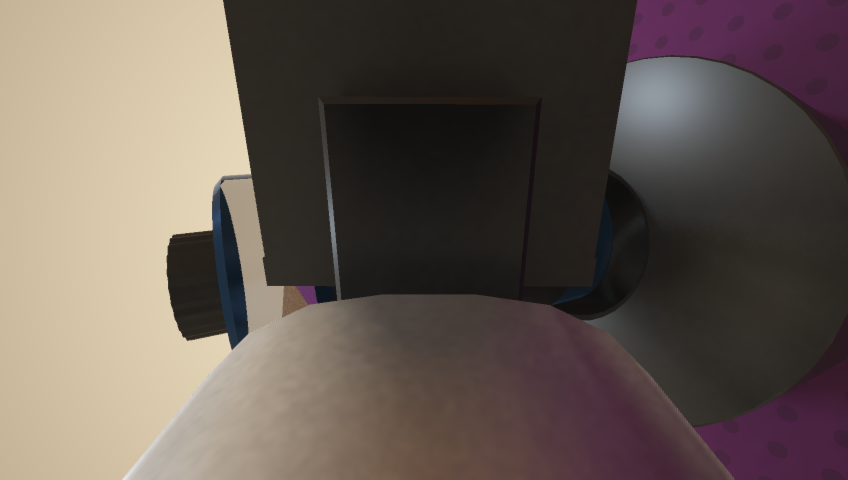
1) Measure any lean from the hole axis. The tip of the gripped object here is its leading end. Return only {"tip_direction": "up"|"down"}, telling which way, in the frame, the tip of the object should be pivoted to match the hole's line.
{"tip_direction": "down"}

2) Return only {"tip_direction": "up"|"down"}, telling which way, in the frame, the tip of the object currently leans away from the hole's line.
{"tip_direction": "up"}

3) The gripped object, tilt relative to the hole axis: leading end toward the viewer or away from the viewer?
Toward

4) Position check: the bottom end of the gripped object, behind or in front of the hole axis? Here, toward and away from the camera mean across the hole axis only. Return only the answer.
Behind

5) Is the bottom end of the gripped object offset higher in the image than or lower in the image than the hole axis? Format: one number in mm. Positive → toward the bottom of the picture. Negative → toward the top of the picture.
-5.3

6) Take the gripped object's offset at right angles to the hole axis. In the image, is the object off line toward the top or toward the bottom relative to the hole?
Toward the top
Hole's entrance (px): (569, 241)
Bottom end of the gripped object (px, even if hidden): (555, 227)
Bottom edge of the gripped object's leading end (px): (561, 292)
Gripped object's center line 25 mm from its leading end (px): (503, 236)
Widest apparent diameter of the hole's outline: 147 px
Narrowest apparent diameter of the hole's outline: 126 px
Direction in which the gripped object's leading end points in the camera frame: [0.92, -0.14, 0.38]
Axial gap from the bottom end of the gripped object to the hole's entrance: 7.0 mm
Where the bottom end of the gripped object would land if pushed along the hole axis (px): (567, 228)
